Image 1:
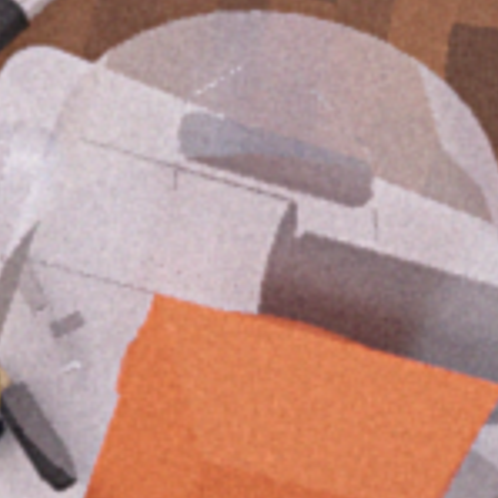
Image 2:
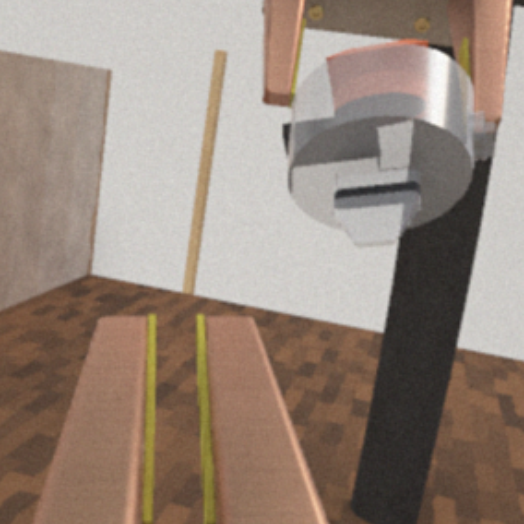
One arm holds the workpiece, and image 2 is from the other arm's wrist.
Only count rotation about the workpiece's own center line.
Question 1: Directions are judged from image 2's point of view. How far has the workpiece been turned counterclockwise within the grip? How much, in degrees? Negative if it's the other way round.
+18.5
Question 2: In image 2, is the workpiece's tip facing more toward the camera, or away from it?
Toward
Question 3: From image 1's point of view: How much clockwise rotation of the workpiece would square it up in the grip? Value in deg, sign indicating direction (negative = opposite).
-18.5
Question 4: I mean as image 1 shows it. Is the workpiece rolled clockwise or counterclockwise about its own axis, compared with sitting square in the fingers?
Clockwise
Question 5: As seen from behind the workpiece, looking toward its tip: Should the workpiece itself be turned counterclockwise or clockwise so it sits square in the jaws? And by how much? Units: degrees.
18.5° counterclockwise
